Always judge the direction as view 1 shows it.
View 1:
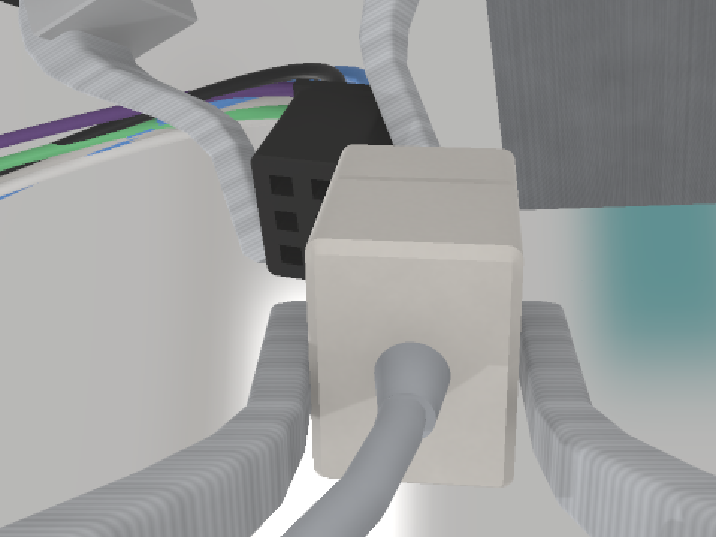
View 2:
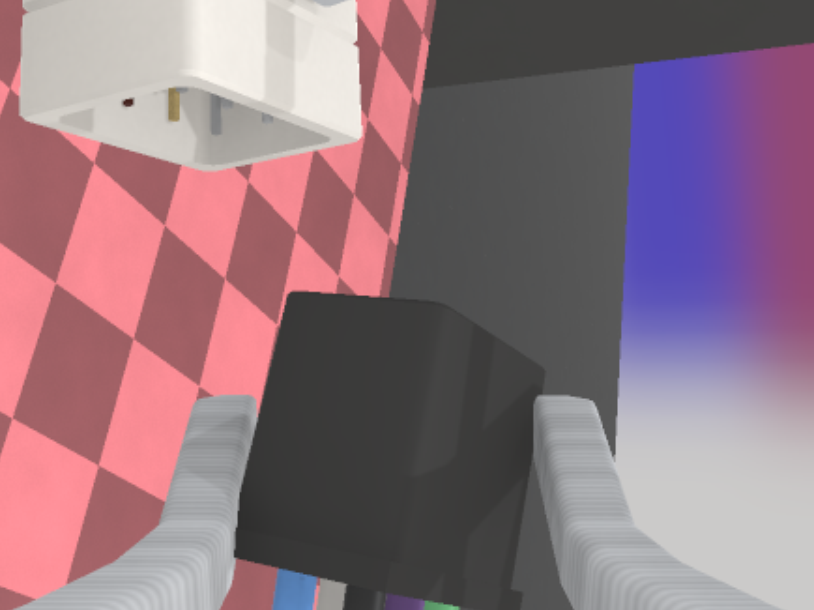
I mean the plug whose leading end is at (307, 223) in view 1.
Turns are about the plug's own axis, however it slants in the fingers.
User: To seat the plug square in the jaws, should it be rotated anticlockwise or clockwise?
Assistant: anticlockwise
